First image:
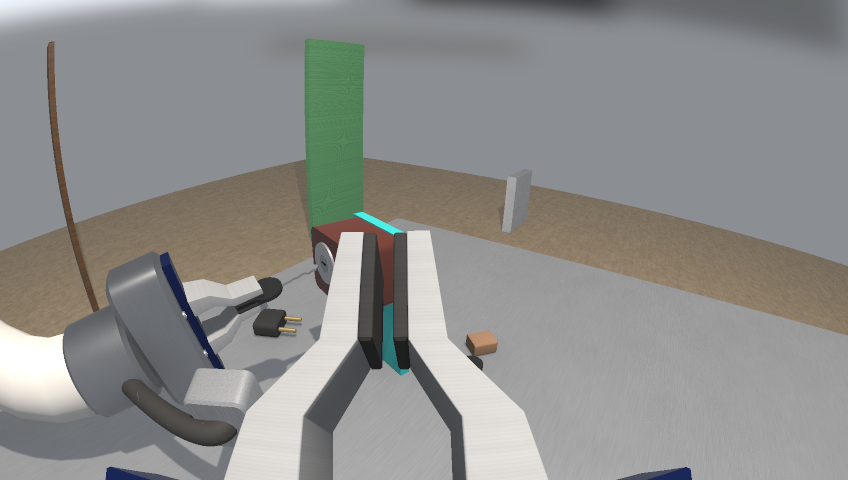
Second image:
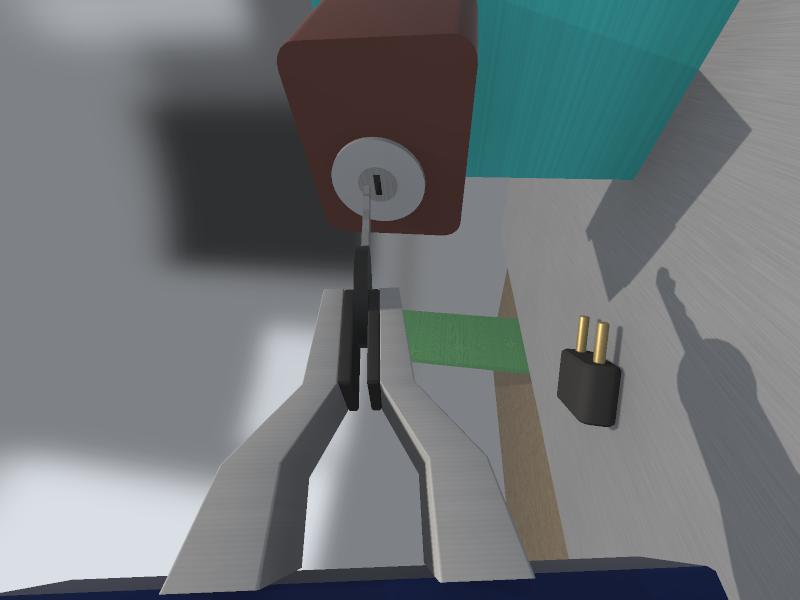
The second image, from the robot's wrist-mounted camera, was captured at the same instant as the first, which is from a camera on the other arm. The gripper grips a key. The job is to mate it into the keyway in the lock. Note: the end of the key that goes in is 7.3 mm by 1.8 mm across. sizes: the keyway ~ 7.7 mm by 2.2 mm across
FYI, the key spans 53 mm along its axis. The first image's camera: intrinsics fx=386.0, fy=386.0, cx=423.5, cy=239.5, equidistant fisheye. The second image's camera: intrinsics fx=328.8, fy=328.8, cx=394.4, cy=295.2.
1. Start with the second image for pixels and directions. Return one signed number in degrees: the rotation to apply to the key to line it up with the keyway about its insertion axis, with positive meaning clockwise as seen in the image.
-5

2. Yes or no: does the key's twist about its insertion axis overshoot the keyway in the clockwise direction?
Yes

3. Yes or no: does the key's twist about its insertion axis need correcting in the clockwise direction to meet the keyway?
No

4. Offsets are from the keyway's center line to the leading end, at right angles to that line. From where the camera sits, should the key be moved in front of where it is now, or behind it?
behind

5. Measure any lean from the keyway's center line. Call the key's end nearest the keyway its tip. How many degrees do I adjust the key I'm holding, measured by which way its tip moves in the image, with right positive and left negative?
10°

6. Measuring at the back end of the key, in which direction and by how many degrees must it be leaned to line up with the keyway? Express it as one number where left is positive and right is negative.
+10°

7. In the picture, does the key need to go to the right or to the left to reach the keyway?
It needs to go to the right.
